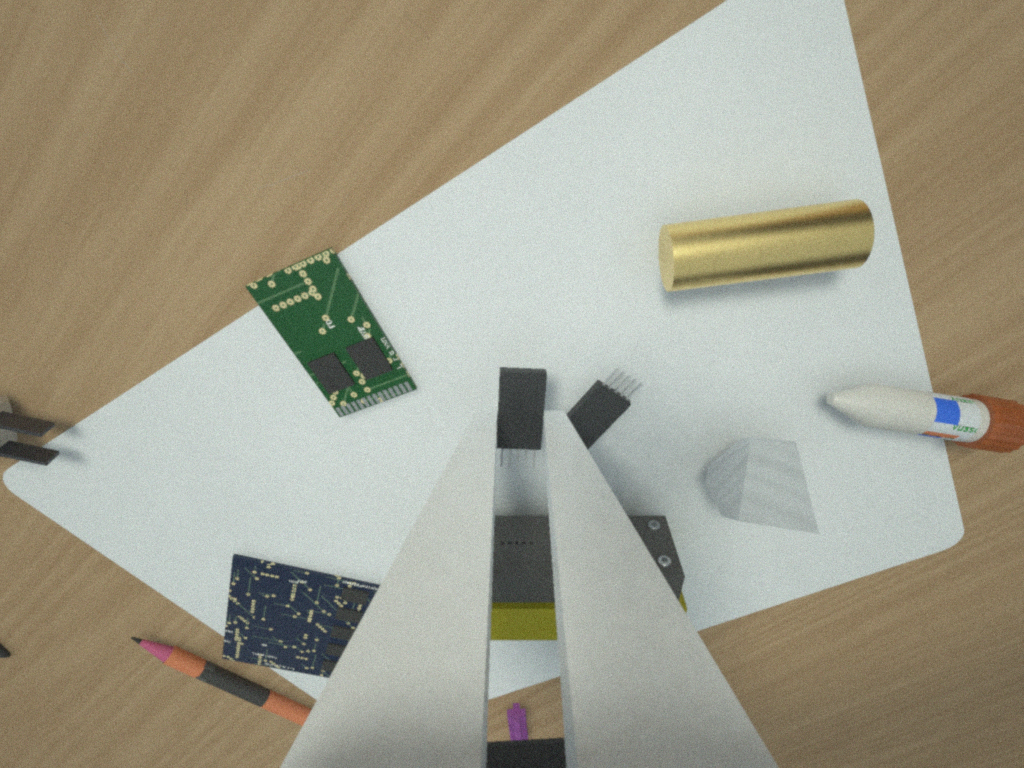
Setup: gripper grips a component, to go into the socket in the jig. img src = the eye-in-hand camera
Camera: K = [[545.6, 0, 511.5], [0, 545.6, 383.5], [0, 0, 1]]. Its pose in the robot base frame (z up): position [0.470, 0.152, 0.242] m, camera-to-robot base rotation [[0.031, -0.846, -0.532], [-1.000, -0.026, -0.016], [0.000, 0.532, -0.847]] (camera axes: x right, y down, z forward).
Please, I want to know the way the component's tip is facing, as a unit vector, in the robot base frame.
[-0.99, 0.02, 0.11]
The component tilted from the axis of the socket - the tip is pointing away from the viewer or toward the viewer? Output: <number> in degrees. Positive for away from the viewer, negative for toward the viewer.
-7
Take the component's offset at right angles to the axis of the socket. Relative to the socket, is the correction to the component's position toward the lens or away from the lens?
Toward the lens
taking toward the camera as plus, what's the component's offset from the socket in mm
-1 mm
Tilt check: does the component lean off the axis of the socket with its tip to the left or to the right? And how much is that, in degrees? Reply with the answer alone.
Left, 3 degrees
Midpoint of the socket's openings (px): (516, 542)
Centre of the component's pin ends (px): (517, 466)
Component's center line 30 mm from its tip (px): (522, 381)
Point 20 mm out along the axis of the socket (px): (517, 500)
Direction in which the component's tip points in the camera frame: [-0.05, 0.90, 0.43]
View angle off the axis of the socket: 42 degrees
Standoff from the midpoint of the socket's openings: 0.034 m
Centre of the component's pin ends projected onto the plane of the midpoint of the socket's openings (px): (516, 540)
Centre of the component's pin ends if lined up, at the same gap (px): (517, 468)
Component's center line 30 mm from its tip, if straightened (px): (518, 386)
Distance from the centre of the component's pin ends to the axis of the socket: 0.001 m
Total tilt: 7 degrees
